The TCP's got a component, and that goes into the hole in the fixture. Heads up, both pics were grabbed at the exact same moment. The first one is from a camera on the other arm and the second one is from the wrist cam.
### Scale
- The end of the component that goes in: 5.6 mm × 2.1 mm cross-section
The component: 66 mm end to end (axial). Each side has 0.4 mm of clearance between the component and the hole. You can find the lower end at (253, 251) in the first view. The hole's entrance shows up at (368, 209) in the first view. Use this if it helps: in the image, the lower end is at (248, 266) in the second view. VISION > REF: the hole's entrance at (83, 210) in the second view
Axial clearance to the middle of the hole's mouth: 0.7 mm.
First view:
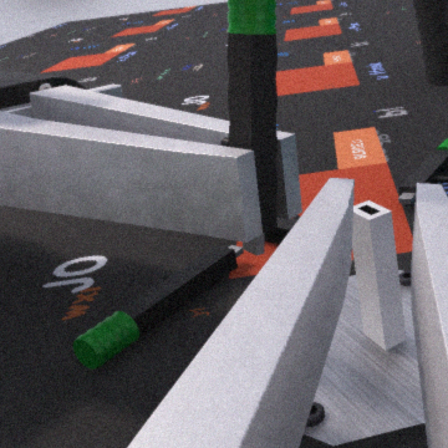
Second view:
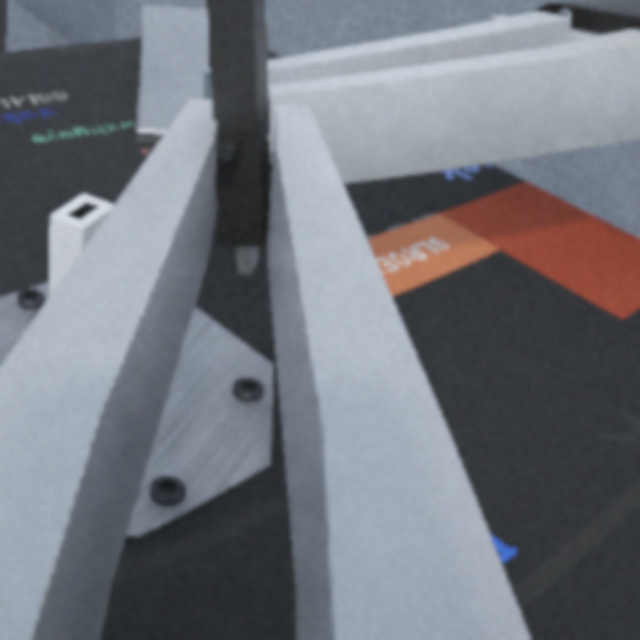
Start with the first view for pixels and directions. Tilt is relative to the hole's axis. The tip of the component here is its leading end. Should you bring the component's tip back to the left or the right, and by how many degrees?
The right, 9°

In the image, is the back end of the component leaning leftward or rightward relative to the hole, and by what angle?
Rightward, 9°

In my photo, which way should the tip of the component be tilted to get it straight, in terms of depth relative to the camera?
Away from the camera

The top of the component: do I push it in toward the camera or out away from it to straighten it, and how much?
In toward the camera, 4 degrees

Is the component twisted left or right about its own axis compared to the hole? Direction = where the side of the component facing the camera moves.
right

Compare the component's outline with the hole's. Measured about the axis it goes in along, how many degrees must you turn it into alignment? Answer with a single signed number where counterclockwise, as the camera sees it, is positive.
-12 degrees

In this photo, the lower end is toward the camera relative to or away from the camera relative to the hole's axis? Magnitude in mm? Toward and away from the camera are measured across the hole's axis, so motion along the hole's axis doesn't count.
14.2 mm toward

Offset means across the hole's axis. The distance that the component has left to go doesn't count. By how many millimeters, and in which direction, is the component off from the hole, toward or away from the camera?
14.2 mm toward the camera
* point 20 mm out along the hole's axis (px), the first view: (359, 137)
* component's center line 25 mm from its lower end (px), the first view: (252, 148)
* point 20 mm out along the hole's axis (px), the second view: (87, 108)
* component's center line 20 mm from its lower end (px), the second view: (243, 154)
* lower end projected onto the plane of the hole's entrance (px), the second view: (247, 270)
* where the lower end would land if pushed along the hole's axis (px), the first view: (253, 254)

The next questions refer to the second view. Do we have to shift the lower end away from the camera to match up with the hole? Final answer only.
yes

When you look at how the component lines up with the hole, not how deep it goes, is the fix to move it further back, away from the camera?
Yes
